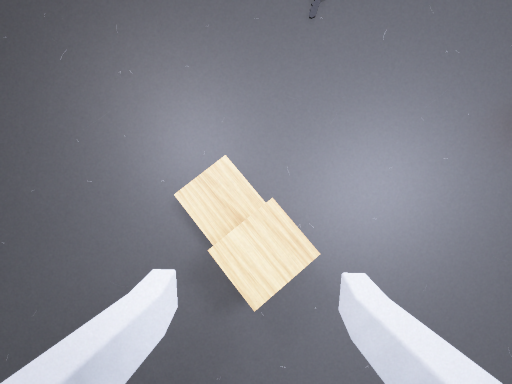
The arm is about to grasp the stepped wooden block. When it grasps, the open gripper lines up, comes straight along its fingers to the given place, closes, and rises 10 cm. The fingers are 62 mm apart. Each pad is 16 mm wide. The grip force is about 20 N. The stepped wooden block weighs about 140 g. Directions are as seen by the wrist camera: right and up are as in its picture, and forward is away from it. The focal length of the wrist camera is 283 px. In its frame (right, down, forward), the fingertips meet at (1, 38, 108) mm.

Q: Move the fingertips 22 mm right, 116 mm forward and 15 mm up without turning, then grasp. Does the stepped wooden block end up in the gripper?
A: No.

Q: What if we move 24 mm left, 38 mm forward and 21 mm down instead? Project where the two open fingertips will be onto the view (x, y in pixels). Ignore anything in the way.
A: (151, 303) and (271, 306)

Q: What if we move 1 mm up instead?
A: (176, 286) and (339, 289)

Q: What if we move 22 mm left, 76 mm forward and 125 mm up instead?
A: (175, 56) and (270, 57)

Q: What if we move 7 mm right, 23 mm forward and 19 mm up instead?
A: (206, 230) and (340, 232)
